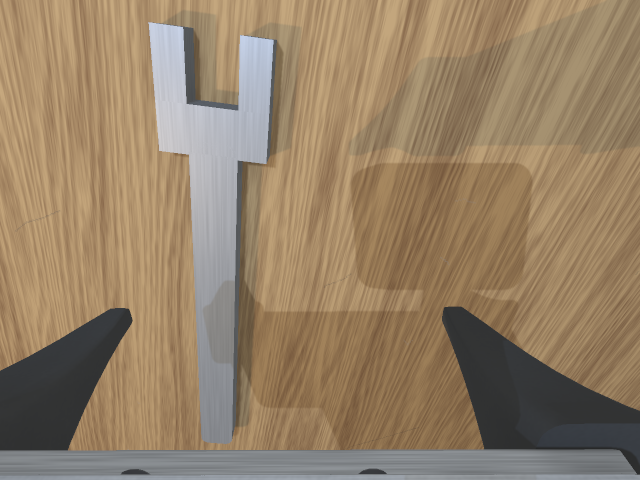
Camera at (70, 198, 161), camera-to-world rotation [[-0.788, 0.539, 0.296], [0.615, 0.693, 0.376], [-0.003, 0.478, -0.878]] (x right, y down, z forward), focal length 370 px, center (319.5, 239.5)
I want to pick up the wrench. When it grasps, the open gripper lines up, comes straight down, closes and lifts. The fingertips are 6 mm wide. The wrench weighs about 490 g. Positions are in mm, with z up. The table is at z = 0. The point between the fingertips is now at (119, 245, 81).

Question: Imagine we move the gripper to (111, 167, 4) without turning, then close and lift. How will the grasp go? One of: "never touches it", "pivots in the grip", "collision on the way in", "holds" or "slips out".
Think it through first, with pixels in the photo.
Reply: Open fingertips: (71, 42) and (299, 40)
Their height above the table: 4 mm
Way in: clear.
The fingers overlap it by 8 mm from their tips.
Width at the pads: 43 mm
Once gripped, the pads press on it head-on.
Weight: about 490 g
Center of mass: (217, 274), 105 mm horizontally from the middle of where it's gripped
That's more twist than the pads can resist.
Answer: pivots in the grip
